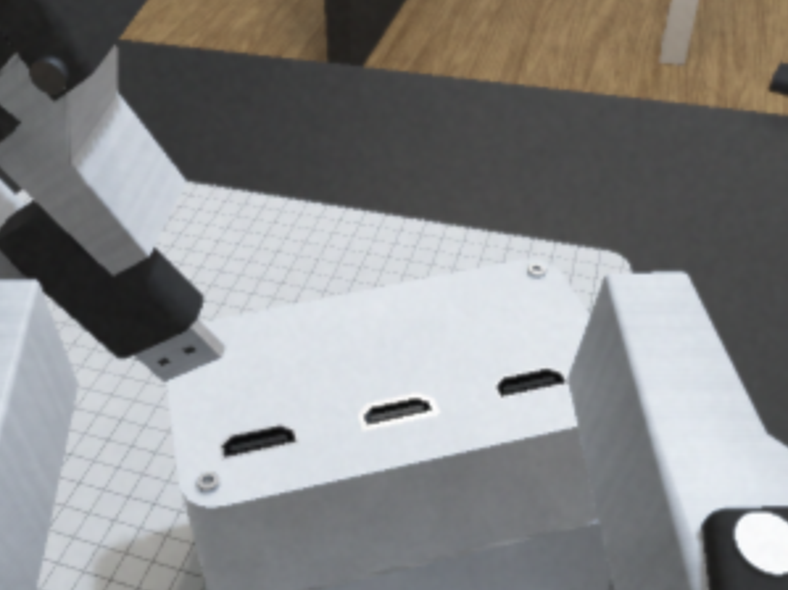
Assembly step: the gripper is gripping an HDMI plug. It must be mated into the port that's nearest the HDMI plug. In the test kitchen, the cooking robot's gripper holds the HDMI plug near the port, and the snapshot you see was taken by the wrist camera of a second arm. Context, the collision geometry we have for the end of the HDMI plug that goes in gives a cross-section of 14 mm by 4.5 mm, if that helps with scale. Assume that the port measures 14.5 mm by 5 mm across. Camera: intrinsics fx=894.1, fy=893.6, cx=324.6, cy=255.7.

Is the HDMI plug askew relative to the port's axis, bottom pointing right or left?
right
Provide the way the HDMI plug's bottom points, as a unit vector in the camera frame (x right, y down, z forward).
[0.59, 0.67, 0.44]
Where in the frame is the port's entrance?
(258, 440)
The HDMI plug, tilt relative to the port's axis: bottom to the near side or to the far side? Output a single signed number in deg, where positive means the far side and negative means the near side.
-14
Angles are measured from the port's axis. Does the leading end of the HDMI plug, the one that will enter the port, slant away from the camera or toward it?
toward
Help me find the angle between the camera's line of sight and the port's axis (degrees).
40
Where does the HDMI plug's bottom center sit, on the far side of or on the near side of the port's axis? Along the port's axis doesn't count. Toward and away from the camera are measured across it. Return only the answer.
near side
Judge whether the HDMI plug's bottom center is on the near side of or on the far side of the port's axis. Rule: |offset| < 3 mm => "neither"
near side
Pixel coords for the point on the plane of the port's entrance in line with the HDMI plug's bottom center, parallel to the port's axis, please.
(218, 464)
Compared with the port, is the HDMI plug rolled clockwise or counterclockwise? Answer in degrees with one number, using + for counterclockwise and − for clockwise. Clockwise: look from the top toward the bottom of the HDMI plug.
-23
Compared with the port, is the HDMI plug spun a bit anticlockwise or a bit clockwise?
clockwise
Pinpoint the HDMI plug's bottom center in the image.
(196, 361)
